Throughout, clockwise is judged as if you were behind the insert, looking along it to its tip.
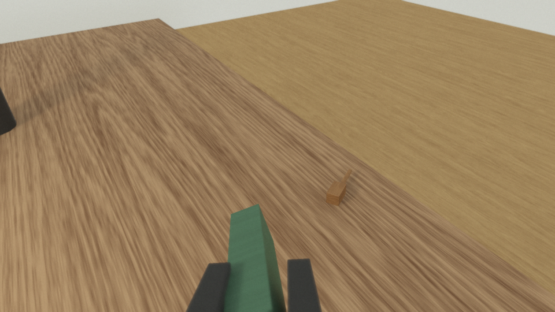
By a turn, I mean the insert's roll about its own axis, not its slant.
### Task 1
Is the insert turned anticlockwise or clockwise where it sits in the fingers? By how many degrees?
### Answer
16° anticlockwise
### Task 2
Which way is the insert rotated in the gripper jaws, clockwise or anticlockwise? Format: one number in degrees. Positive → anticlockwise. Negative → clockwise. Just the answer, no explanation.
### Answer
16
